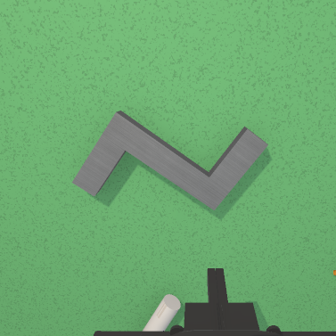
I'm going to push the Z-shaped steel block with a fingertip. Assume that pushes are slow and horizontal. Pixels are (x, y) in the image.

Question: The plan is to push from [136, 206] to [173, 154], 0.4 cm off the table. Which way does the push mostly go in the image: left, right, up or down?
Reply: up

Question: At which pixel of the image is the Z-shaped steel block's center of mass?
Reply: [168, 161]

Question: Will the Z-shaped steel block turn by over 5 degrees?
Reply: No.
